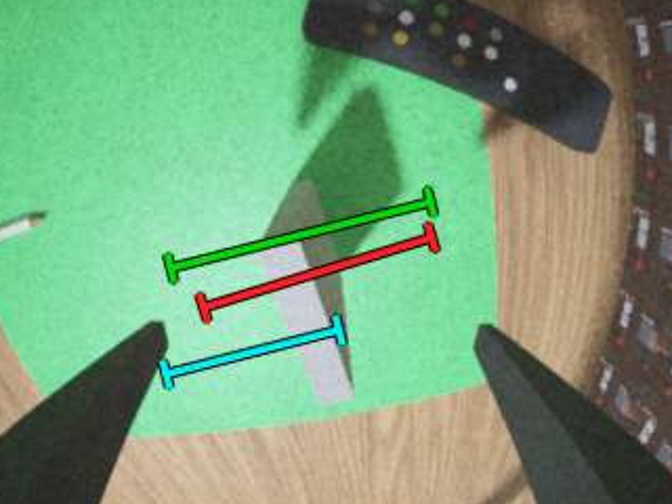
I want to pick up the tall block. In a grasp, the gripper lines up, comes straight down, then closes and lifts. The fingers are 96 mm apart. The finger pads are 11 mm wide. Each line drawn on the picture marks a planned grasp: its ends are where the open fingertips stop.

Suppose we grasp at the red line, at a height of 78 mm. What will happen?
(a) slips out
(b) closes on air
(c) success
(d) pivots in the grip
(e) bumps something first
c
